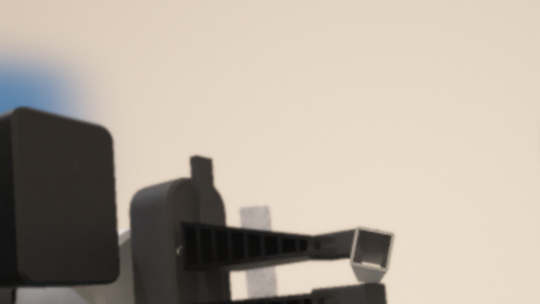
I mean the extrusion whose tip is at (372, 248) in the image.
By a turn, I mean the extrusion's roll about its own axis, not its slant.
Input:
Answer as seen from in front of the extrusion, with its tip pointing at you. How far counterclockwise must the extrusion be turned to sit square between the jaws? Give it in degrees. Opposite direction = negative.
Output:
15
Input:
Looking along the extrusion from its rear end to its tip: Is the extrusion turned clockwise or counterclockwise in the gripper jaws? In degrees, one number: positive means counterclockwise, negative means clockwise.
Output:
15
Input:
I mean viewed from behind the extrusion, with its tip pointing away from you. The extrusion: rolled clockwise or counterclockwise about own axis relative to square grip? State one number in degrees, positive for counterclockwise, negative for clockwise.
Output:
15
